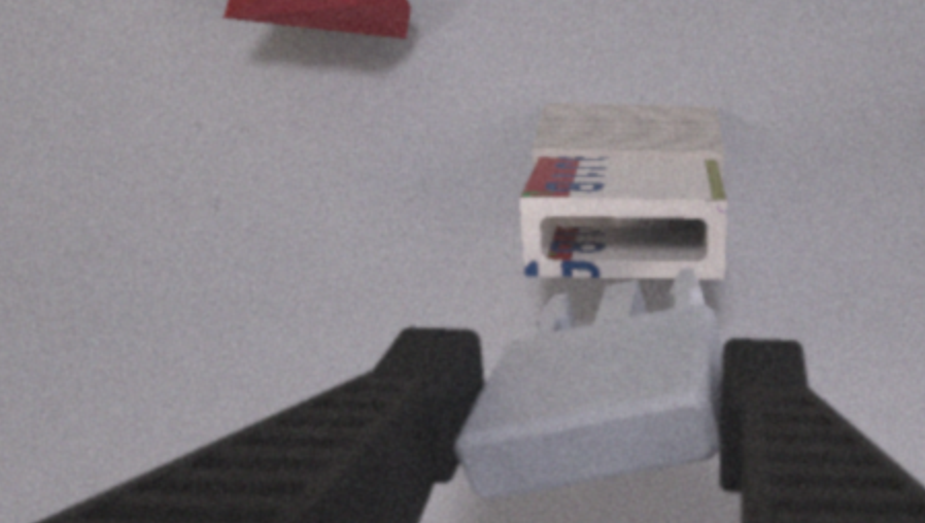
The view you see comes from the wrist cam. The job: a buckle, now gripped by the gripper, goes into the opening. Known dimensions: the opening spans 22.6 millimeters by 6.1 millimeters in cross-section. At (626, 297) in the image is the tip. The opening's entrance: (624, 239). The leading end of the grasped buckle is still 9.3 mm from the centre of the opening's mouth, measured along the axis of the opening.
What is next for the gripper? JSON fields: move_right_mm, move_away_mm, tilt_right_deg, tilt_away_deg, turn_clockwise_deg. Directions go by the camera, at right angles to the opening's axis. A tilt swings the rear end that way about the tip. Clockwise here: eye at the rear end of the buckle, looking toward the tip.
{"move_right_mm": -0.9, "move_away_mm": -4.9, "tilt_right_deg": 4, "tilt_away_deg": -2, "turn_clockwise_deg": 14}
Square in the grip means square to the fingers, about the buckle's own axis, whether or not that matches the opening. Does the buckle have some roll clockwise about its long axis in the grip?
No
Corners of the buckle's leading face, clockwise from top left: (551, 295), (693, 266), (701, 299), (561, 327)
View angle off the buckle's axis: 22.2 deg
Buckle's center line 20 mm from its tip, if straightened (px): (622, 359)
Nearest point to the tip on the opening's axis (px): (622, 260)
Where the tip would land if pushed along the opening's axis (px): (628, 274)
